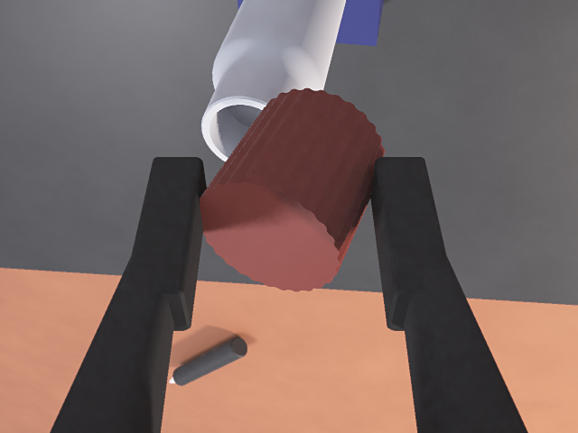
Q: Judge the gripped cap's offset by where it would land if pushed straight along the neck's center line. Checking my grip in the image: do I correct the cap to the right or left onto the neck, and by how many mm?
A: Left, 15.2 mm
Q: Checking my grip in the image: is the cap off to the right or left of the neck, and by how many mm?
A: Right, 15.2 mm
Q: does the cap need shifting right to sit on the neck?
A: no
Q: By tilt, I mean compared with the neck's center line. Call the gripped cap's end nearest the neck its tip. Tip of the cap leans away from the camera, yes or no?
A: No
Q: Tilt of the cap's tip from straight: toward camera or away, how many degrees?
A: Toward, 3°
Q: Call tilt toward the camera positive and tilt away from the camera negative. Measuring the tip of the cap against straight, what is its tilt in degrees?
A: +3°
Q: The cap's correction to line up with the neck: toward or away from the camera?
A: Away
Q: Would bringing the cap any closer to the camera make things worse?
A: Yes
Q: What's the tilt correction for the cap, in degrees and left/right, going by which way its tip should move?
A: 11° left
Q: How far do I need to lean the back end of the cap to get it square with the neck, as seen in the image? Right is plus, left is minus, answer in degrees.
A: 11°
